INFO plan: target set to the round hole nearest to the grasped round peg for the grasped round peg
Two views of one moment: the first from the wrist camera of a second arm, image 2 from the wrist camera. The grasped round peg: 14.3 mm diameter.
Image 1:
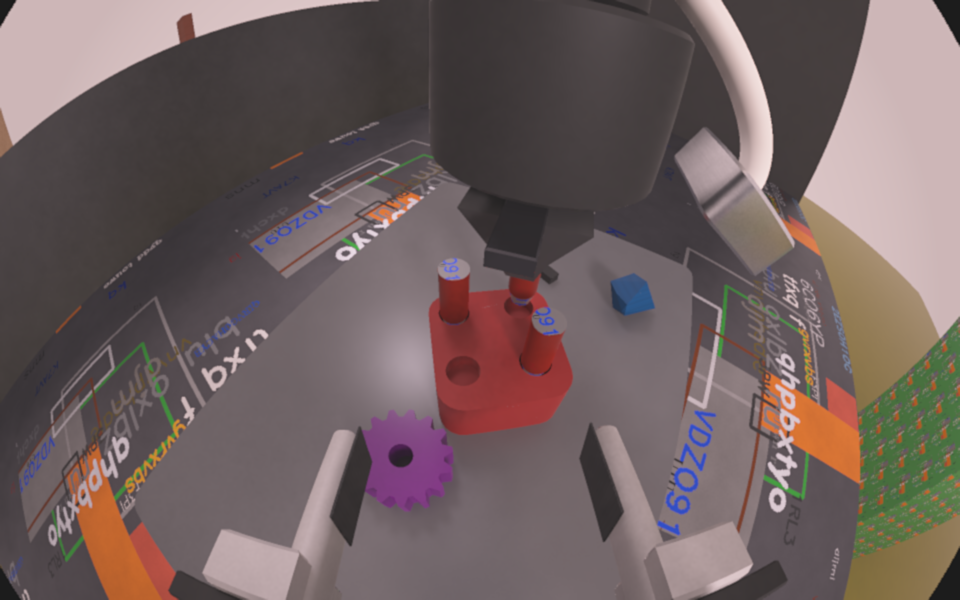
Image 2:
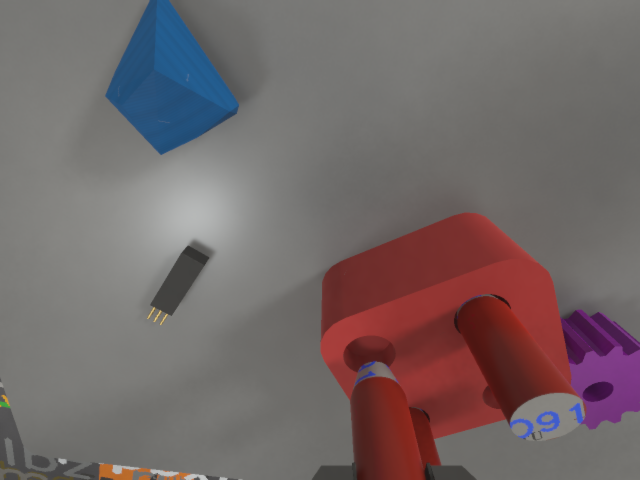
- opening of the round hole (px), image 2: [369, 355]
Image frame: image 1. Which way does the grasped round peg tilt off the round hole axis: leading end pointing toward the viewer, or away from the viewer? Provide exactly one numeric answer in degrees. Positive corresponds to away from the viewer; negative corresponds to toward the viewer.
0
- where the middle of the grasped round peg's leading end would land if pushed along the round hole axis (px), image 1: [518, 307]
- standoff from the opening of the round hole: 0.7 cm
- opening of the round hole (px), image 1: [518, 306]
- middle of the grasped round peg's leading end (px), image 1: [520, 298]
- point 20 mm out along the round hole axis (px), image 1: [524, 279]
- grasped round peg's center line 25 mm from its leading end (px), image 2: [388, 470]
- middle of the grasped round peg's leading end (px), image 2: [374, 373]
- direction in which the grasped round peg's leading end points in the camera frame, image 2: [0.01, -0.45, 0.89]
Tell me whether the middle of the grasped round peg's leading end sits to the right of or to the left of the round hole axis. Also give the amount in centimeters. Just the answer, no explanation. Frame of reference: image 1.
0.0 cm
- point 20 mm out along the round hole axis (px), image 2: [378, 418]
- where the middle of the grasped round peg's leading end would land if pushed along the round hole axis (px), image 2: [371, 355]
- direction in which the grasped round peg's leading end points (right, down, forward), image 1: [-0.04, 0.68, 0.73]
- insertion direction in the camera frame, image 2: [0.00, -0.45, 0.89]
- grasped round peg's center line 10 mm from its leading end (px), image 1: [523, 284]
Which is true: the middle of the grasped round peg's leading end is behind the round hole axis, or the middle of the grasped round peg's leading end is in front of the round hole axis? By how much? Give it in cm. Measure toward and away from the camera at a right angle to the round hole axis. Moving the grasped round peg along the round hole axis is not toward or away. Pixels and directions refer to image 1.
in front, 0.1 cm
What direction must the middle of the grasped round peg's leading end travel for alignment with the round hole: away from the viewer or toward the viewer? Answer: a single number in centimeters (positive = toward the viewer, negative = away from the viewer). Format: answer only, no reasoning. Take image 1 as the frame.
-0.1
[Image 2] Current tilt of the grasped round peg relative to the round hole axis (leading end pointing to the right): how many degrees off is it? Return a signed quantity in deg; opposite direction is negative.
0
